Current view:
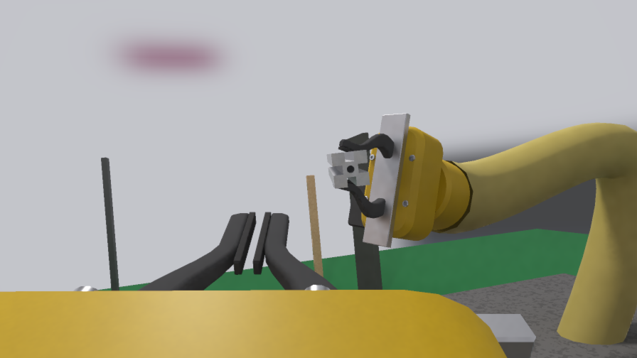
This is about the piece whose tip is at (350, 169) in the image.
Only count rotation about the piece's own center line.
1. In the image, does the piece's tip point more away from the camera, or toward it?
toward

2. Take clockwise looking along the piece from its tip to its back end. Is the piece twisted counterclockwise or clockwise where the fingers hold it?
counterclockwise

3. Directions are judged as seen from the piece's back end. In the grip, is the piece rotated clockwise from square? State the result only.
yes

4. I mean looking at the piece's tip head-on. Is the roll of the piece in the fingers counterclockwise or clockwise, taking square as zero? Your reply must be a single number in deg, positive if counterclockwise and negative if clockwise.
16
